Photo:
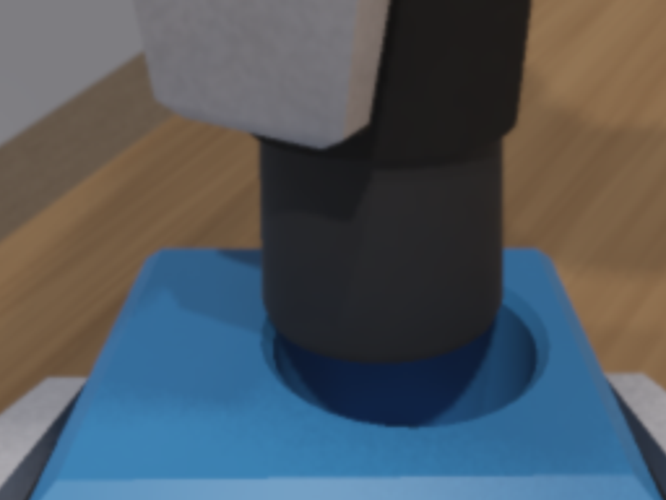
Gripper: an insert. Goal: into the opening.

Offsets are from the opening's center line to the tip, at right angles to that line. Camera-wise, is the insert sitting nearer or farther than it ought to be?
farther
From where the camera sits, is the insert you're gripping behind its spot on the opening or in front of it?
Behind
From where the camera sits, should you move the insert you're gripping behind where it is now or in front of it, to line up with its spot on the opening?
In front
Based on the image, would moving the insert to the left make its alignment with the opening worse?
Yes
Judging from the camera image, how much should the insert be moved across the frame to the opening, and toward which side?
1.7 mm toward the right
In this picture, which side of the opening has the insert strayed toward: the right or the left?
It has strayed toward the left.
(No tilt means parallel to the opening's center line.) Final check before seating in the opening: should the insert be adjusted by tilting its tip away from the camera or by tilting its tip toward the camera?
It should be adjusted by tilting its tip 2° away from the camera.
